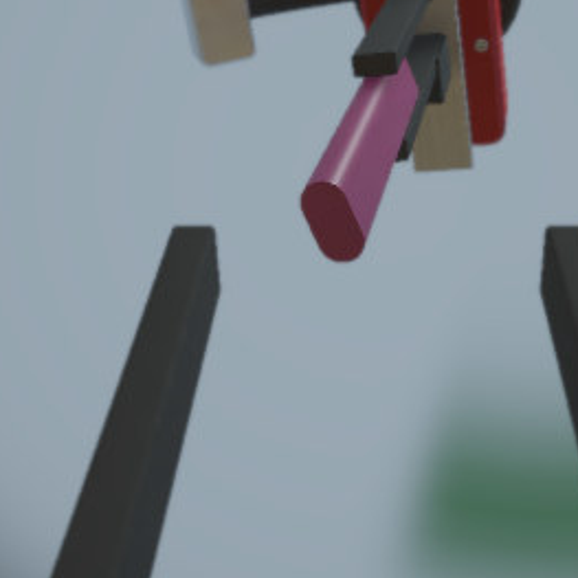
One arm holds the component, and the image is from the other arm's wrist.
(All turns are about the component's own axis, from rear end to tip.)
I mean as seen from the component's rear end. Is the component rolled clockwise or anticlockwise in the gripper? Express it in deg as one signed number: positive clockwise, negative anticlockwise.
15
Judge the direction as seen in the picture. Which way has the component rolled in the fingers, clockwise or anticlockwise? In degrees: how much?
Anticlockwise, 15 degrees
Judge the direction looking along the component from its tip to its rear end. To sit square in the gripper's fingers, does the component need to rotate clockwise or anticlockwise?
Clockwise
